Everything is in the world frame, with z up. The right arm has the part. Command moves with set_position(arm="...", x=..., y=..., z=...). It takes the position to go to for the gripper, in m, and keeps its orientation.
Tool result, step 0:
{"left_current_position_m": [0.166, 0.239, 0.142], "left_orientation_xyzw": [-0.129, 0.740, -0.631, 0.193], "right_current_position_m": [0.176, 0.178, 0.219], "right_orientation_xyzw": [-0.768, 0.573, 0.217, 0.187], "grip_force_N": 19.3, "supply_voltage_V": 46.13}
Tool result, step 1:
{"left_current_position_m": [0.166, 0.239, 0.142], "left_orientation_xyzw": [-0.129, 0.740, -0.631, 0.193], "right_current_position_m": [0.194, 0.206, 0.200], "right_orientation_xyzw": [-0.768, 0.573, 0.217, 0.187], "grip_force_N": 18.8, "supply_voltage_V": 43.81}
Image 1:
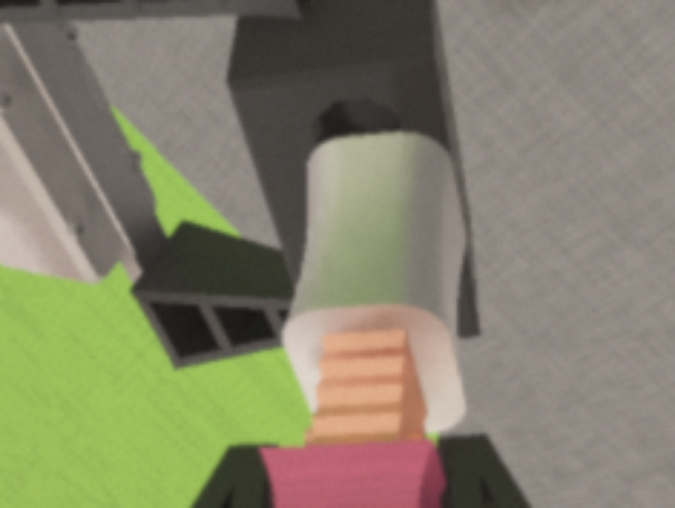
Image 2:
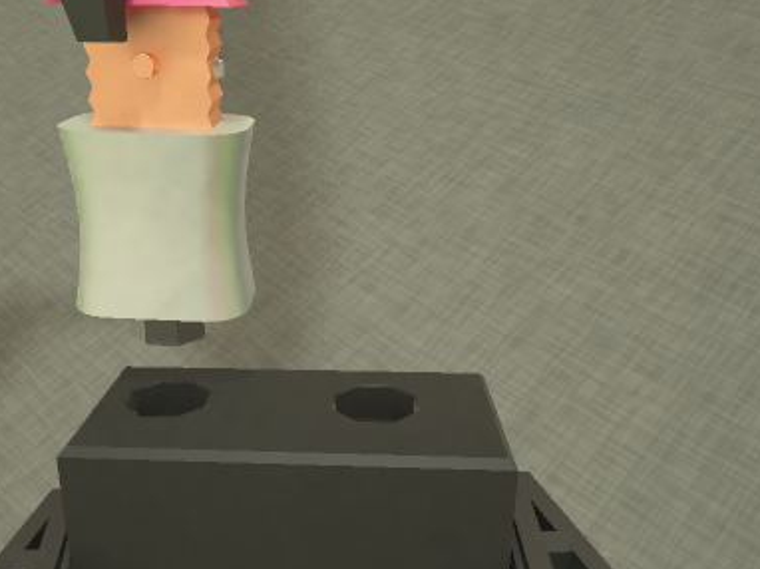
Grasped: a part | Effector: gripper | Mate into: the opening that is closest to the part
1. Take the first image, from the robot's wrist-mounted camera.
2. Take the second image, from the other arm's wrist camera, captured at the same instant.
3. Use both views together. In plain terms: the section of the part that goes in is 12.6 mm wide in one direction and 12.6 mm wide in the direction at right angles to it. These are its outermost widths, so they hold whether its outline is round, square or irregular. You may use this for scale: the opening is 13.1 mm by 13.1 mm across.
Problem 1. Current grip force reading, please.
18.8 N
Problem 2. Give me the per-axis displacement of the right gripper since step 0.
[0.018, 0.028, -0.019]
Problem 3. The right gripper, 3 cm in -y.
set_position(arm="right", x=0.194, y=0.176, z=0.200)
